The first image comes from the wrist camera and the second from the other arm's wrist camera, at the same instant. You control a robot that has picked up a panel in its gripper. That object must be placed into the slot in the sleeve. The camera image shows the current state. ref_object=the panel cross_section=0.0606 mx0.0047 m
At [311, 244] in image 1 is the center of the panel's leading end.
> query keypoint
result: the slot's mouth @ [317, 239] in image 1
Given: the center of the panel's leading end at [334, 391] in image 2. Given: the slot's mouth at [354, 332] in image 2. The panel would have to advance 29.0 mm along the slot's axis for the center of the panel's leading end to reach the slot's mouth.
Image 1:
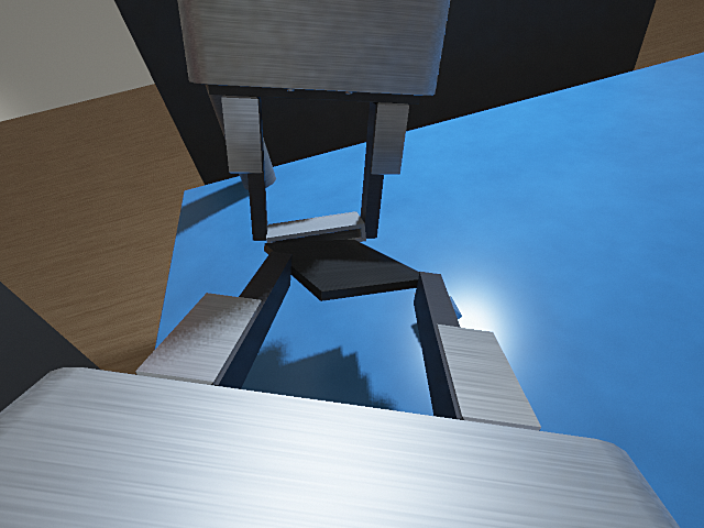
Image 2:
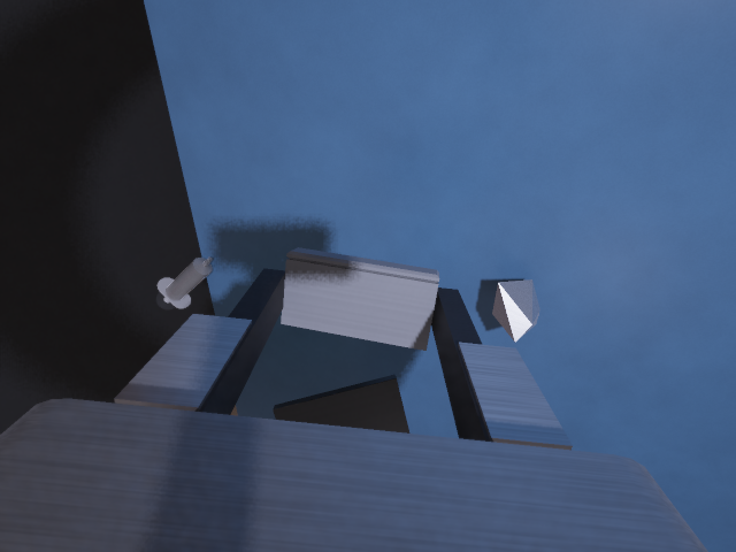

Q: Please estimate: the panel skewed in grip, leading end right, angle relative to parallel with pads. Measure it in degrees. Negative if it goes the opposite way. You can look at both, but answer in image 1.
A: -33
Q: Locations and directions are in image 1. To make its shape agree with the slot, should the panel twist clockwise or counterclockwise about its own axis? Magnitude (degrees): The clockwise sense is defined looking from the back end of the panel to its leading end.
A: 13 degrees counterclockwise
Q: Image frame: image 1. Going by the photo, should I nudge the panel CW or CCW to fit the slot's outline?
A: Nudge it 13° CCW.
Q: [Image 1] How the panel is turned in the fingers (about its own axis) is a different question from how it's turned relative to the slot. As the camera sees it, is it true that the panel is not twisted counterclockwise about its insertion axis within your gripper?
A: No
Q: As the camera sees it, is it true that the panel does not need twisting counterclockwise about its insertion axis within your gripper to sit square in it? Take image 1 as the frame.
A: Yes
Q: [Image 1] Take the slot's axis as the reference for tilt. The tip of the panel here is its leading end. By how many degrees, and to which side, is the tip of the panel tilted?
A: 21° to the left
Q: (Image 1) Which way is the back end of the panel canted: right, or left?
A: It's canted right.
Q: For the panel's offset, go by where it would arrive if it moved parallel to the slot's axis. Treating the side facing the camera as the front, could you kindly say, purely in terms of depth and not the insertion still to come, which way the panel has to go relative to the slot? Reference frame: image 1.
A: Toward the back
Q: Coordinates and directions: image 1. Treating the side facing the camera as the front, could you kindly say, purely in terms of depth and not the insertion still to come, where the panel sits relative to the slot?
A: In front of it
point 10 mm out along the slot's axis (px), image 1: [318, 244]
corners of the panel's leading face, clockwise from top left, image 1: [264, 243], [353, 239], [352, 245], [264, 251]
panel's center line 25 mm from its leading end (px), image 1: [329, 256]
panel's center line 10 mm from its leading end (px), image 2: [340, 410]
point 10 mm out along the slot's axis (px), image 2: [352, 351]
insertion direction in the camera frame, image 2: [0.13, -0.96, -0.24]
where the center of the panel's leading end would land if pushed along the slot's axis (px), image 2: [341, 335]
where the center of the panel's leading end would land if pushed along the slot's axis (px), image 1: [309, 230]
